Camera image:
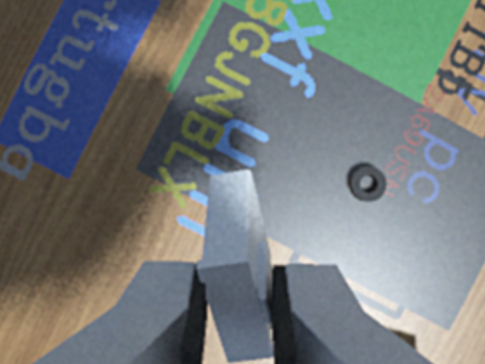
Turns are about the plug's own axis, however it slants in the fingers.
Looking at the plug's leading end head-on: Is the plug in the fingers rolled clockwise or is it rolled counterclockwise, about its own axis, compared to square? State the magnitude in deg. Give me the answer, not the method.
clockwise, 12.7 degrees

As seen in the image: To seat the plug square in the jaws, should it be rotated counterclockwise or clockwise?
clockwise
